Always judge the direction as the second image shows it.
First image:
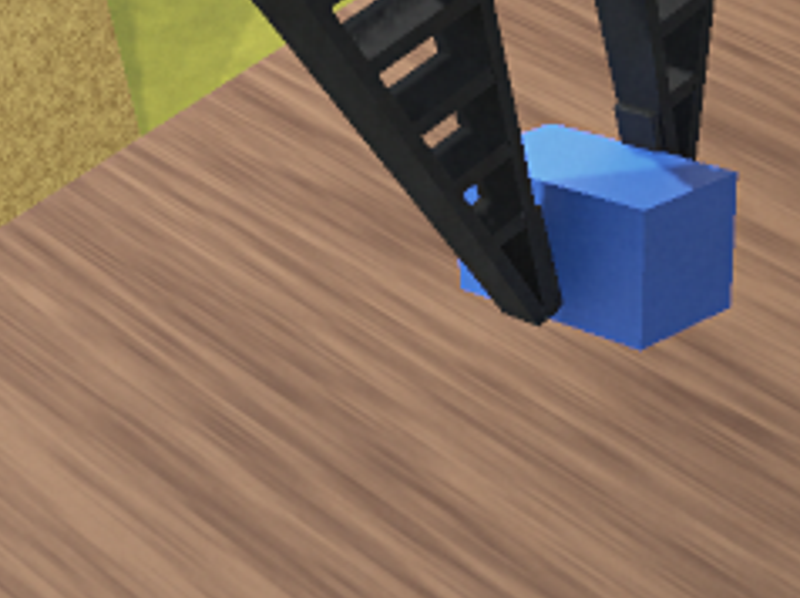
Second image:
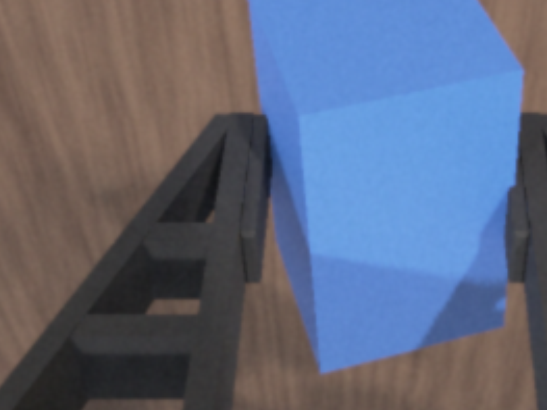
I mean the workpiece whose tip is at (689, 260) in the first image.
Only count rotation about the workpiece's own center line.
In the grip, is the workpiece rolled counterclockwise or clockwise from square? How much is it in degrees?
17° counterclockwise
